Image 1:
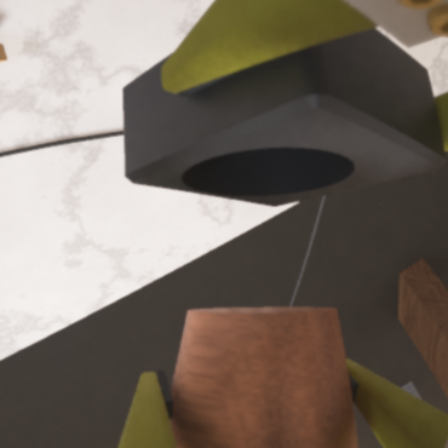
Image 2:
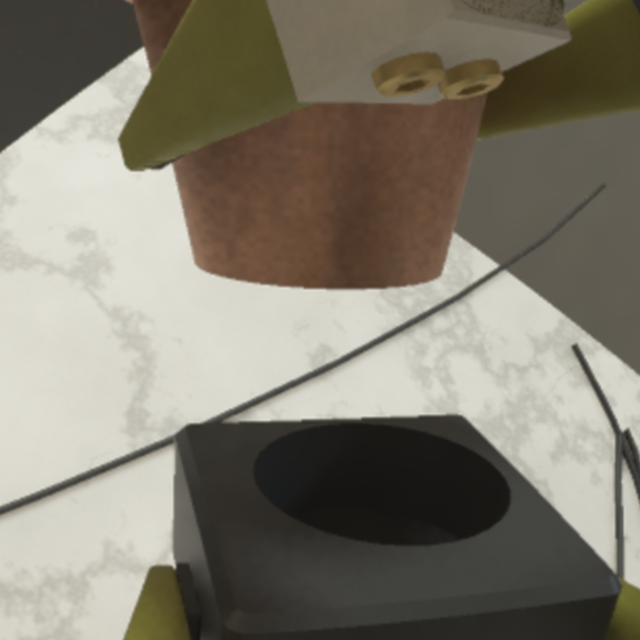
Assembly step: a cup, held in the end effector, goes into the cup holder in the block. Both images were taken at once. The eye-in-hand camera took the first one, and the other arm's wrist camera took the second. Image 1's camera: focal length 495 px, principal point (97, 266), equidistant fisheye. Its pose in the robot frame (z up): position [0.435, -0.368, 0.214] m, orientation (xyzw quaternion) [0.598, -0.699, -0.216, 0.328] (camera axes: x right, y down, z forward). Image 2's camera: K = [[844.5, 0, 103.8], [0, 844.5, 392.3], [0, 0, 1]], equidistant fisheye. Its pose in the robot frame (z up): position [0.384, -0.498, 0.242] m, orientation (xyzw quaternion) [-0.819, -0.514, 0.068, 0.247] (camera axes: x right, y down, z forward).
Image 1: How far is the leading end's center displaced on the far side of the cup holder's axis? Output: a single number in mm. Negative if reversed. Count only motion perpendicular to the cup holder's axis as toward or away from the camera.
15.7
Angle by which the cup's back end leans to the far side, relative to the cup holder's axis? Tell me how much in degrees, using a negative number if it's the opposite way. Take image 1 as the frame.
2
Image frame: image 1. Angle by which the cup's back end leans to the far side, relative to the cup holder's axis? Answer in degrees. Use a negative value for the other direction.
2
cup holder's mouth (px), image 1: (268, 175)
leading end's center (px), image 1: (262, 309)
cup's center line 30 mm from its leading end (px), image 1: (259, 422)
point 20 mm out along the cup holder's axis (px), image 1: (274, 260)
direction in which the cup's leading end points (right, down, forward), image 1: [0.00, -1.00, 0.05]
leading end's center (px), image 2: (318, 262)
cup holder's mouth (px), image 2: (383, 476)
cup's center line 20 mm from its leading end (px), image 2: (320, 134)
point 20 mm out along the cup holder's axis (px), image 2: (397, 356)
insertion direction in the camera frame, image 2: [0.02, 0.93, 0.37]
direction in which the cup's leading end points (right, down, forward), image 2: [0.03, 0.94, 0.33]
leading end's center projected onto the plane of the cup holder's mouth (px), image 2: (305, 444)
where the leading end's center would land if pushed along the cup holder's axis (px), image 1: (256, 192)
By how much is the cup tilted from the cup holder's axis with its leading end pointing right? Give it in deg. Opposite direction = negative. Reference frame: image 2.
2
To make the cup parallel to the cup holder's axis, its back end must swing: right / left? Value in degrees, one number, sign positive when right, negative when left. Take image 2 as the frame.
2
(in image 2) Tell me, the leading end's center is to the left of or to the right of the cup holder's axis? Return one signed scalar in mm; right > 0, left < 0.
-13.3
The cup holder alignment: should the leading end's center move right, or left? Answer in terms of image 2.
right
